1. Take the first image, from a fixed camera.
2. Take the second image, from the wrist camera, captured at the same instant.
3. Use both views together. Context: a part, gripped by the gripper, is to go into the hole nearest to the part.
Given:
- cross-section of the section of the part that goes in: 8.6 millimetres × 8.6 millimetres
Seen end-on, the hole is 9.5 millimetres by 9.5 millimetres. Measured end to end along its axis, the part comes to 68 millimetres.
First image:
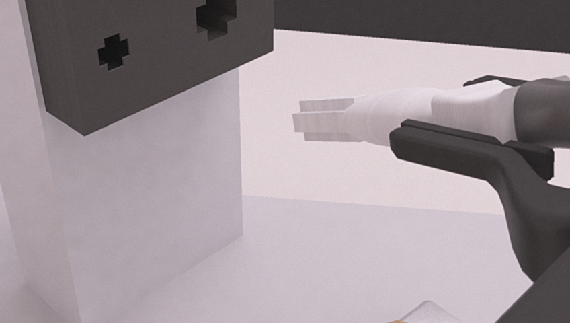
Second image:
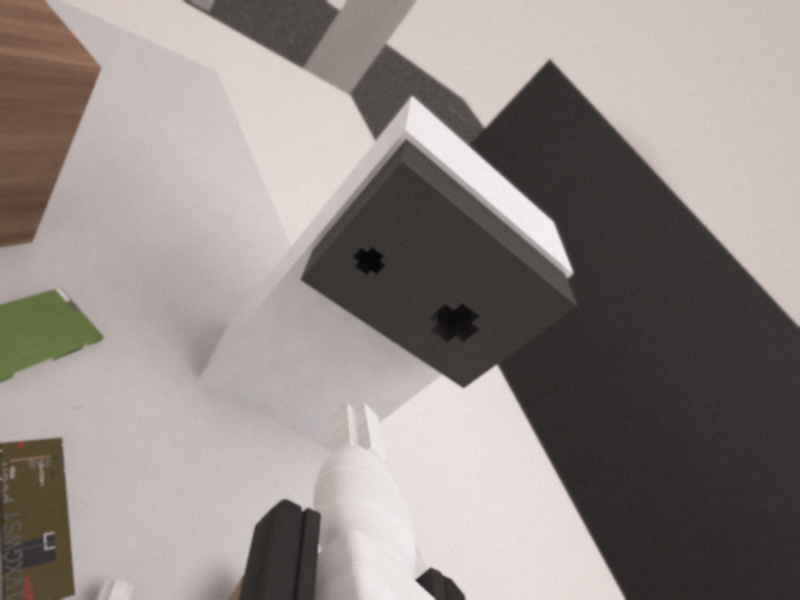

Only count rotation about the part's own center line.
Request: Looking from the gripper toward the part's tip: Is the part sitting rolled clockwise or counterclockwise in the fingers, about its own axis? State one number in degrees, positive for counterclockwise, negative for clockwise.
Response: -11.8

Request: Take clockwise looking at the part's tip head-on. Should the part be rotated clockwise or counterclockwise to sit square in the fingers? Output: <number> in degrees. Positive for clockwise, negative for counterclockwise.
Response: 11.8

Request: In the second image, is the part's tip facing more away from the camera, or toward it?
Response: Away

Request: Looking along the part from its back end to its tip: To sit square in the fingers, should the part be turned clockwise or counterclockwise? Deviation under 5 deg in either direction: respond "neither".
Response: Counterclockwise

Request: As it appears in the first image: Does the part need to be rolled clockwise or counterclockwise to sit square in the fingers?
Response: Counterclockwise
